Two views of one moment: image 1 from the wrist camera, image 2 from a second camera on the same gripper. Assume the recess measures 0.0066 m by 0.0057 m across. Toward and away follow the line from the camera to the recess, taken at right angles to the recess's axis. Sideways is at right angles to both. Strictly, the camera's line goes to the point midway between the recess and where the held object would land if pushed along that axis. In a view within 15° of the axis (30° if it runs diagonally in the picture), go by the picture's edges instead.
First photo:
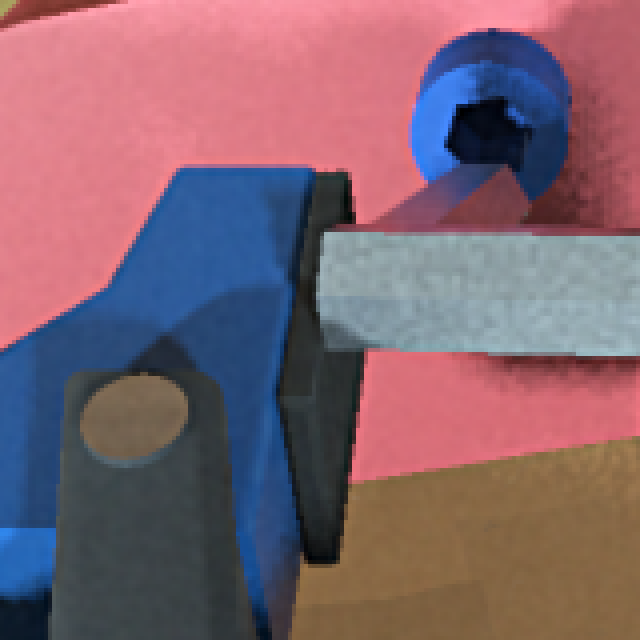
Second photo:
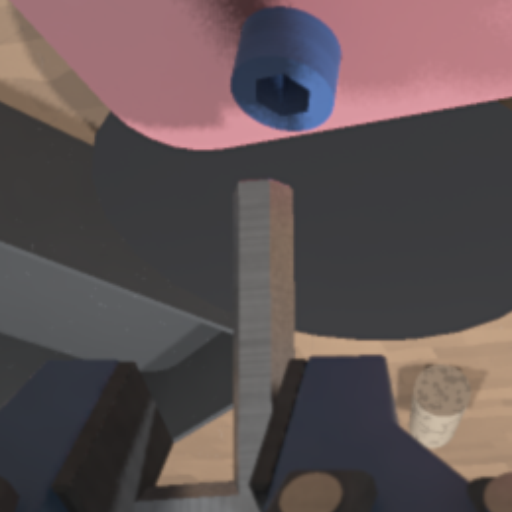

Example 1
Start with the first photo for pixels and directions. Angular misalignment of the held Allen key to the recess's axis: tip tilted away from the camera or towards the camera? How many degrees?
Away, 16°
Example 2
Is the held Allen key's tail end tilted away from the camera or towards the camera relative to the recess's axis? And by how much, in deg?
Towards, 16°
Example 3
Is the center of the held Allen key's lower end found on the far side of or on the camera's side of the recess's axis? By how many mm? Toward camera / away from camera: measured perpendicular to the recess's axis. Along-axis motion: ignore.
Camera's side, 0.4 mm
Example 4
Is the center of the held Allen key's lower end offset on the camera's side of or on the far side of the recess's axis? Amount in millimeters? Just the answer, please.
Camera's side, 0.4 mm
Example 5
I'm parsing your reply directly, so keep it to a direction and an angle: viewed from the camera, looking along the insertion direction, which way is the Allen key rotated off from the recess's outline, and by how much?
clockwise 11°
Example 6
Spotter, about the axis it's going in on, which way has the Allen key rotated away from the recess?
Clockwise
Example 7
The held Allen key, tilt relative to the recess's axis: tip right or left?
Right
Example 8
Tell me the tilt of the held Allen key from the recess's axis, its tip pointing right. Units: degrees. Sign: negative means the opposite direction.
+6
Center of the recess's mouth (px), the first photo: [488, 138]
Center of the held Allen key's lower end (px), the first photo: [484, 205]
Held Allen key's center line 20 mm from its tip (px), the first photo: [437, 248]
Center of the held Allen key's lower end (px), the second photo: [262, 188]
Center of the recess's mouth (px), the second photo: [282, 95]
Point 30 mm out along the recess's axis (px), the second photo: [239, 333]
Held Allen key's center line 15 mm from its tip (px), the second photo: [263, 328]
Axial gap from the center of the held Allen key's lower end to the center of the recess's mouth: 12.6 mm
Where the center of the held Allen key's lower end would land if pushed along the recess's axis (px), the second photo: [279, 98]
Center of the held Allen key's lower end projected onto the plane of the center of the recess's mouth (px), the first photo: [495, 134]
